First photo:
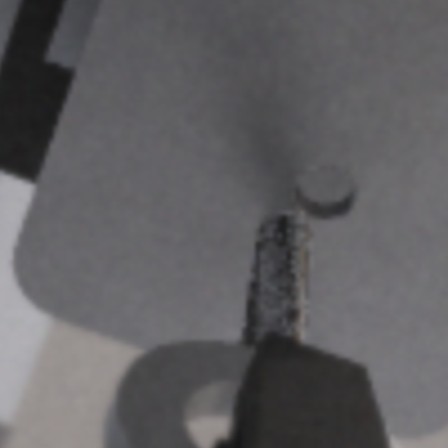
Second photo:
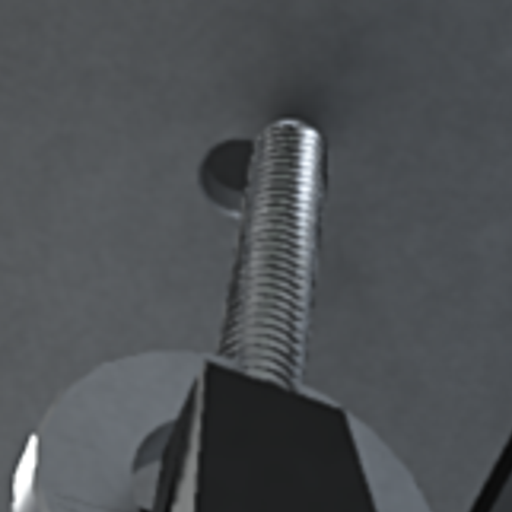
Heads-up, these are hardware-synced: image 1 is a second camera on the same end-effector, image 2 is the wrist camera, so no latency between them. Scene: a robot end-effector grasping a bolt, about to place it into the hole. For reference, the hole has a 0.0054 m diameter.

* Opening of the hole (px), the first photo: (323, 193)
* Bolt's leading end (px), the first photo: (285, 233)
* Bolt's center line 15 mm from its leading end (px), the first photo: (275, 314)
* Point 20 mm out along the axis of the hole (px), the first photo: (310, 315)
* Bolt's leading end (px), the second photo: (292, 152)
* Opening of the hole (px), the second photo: (242, 178)
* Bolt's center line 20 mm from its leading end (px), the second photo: (262, 345)
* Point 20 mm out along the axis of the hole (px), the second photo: (215, 349)
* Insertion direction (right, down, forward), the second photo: [0.02, -0.40, 0.92]
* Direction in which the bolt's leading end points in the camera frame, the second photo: [0.05, -0.46, 0.89]
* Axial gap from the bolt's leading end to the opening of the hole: 2 mm
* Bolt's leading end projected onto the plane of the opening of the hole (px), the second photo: (293, 137)
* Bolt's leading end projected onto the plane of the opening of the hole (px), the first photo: (287, 222)
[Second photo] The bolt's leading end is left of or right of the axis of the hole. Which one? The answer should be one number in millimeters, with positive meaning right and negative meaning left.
3
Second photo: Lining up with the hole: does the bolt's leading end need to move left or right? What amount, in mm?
Left, 3 mm
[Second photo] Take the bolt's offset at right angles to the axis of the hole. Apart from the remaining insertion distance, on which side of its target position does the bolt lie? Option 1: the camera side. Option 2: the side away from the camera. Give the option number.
1
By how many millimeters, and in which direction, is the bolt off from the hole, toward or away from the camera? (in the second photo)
3 mm toward the camera
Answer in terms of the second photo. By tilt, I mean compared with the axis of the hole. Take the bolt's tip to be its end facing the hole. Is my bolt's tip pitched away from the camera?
No.
